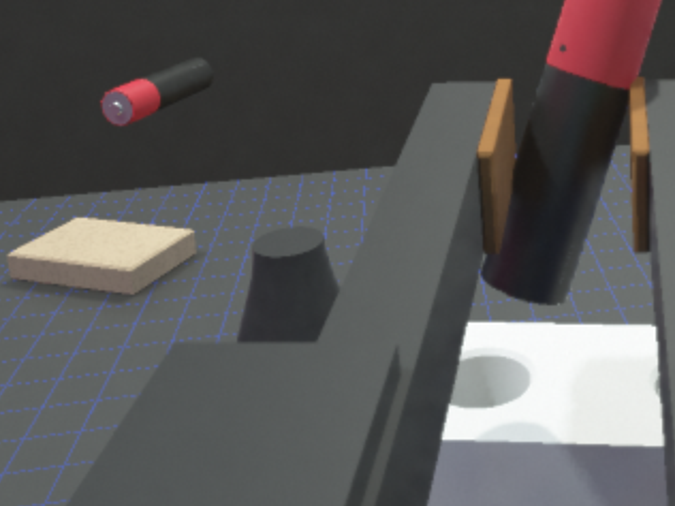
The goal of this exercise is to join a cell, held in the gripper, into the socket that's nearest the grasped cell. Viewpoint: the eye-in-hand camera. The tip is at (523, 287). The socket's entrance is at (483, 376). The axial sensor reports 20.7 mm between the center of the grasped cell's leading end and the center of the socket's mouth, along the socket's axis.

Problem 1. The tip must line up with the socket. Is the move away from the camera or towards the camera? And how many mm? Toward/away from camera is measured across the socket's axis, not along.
9.1 mm away
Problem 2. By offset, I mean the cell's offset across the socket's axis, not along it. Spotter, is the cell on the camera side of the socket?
Yes
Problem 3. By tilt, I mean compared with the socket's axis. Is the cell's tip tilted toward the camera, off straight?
Yes.
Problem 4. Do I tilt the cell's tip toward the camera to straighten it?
No.
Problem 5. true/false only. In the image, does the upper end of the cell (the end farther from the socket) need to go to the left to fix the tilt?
true
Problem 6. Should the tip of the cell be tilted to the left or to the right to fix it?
The tip should be tilted to the right.
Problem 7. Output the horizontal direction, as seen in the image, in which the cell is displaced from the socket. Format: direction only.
right
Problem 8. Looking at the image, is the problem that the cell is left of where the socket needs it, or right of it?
It's right of it.
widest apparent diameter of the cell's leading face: 91 px
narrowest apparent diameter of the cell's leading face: 28 px
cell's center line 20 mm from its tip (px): (561, 166)
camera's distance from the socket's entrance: 17.2 cm
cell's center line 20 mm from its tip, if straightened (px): (519, 167)
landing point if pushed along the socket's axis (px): (527, 405)
